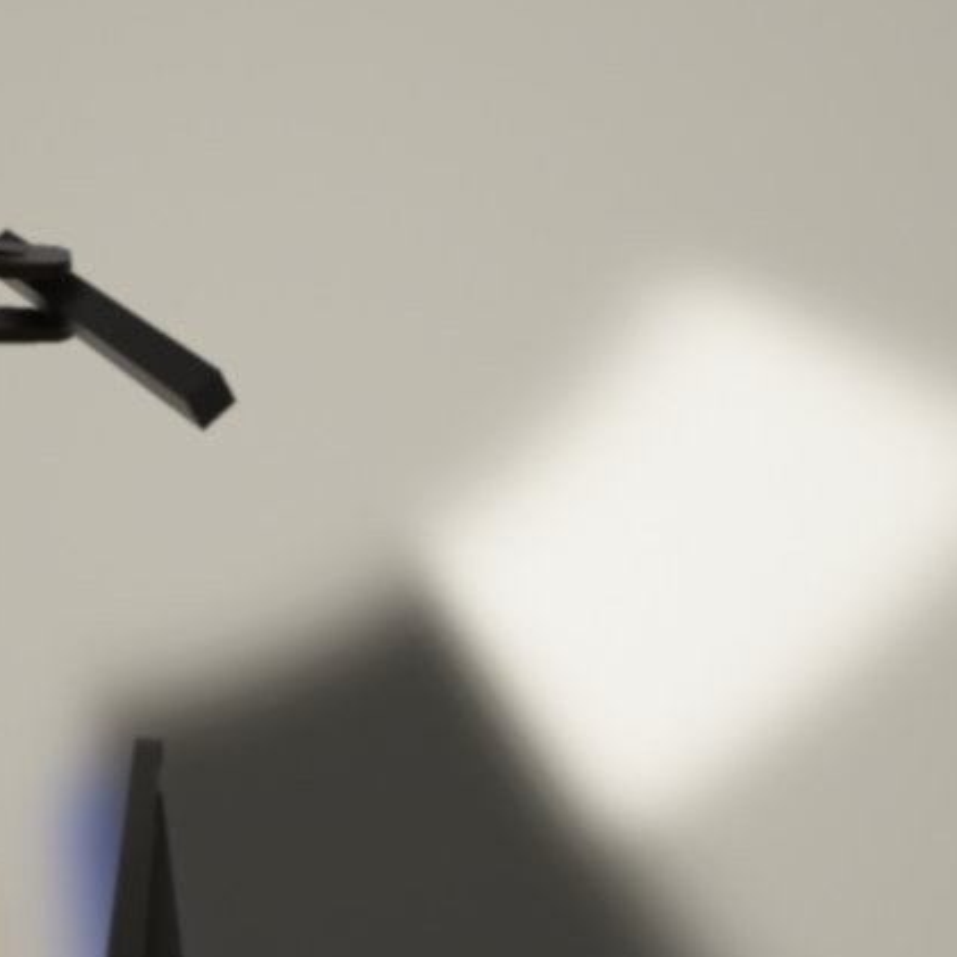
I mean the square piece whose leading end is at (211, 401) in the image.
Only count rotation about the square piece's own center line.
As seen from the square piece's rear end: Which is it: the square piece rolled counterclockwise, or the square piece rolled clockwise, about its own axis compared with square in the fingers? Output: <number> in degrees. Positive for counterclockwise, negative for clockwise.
-29.3
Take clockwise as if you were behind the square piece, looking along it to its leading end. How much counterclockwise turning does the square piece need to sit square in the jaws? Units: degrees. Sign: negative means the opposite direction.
+29.3
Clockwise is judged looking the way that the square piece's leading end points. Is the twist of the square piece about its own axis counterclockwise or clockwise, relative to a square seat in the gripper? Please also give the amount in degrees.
29.3° clockwise
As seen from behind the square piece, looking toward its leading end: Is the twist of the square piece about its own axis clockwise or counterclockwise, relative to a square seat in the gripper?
Clockwise
